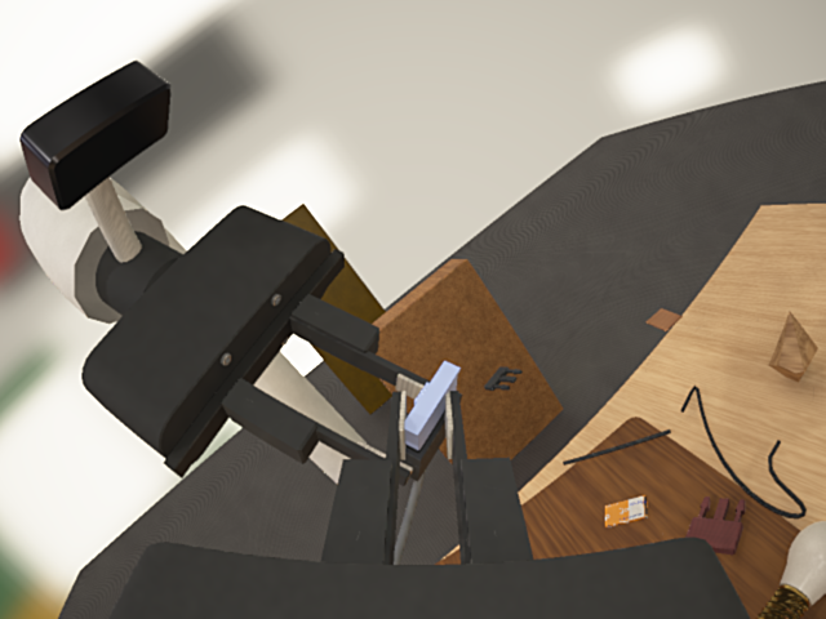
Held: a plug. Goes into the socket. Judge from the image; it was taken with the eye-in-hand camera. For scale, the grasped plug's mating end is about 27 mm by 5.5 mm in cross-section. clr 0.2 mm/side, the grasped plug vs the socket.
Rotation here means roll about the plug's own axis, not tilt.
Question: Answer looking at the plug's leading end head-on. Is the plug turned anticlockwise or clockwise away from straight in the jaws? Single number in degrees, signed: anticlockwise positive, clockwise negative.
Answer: +30.4

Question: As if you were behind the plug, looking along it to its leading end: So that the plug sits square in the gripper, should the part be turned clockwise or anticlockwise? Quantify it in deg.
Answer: anticlockwise, 30.4°

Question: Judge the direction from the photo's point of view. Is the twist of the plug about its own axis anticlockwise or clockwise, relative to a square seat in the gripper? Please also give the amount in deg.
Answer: clockwise, 30.4°
